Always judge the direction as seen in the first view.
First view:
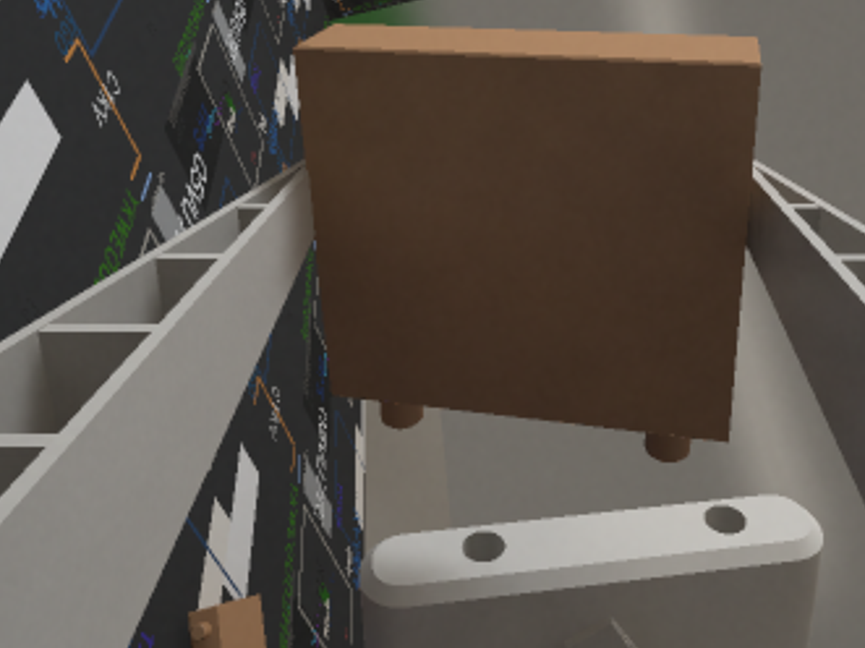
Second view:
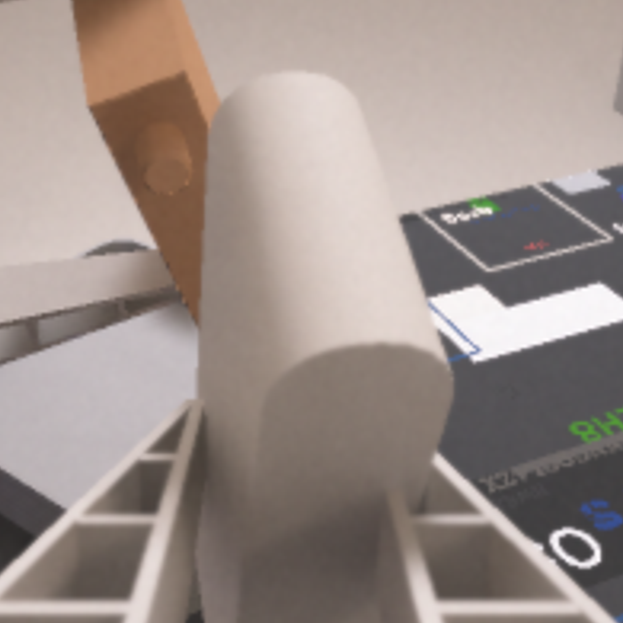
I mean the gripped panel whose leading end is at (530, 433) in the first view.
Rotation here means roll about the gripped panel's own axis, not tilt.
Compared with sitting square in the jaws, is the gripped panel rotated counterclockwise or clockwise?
clockwise
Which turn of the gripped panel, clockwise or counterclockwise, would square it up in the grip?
counterclockwise
